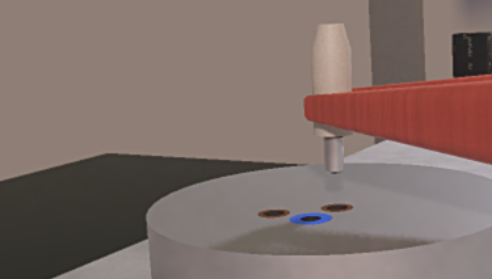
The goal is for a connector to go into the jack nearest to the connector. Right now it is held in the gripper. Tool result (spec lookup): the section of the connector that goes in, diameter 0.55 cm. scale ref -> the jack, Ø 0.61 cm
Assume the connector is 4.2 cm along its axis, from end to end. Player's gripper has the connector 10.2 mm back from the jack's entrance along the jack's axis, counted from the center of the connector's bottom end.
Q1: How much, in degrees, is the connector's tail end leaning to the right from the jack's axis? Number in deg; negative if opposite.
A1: 1
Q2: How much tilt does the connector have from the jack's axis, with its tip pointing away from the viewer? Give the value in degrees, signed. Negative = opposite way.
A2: -2
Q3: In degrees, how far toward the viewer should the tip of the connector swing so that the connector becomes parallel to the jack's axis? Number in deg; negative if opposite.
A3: -2
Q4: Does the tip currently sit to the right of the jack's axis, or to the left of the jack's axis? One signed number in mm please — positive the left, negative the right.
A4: 0
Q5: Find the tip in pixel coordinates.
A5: [334, 172]
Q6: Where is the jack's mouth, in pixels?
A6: [337, 207]
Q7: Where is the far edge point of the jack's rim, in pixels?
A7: [336, 205]
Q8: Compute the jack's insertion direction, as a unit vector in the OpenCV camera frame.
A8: [0.06, 0.99, 0.13]
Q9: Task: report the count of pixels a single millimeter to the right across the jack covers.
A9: 3.5
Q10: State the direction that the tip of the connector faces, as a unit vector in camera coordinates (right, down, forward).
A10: [0.03, 0.99, 0.10]
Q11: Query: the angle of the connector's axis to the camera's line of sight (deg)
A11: 80 degrees
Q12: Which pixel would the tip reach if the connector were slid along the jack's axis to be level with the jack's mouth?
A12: [336, 207]
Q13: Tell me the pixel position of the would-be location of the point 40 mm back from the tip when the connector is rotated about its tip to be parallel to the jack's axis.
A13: [326, 30]
